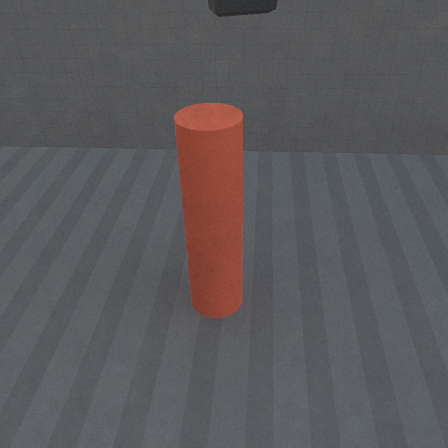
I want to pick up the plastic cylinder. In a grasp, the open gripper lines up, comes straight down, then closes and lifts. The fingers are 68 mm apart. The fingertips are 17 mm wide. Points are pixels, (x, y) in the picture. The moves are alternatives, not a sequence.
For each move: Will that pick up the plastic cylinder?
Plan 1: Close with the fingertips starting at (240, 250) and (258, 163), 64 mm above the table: No.
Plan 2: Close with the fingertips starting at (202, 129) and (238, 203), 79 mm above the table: Yes.
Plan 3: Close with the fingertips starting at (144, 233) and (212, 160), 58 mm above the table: No.
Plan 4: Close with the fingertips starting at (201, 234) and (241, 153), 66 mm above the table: Yes.
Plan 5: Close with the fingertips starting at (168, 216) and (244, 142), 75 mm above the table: Yes.
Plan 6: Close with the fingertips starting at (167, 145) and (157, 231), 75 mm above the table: No.
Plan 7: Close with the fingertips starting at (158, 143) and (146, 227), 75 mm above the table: No.
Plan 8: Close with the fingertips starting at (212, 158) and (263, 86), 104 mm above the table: No.
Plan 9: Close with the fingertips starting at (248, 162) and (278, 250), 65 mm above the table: No.
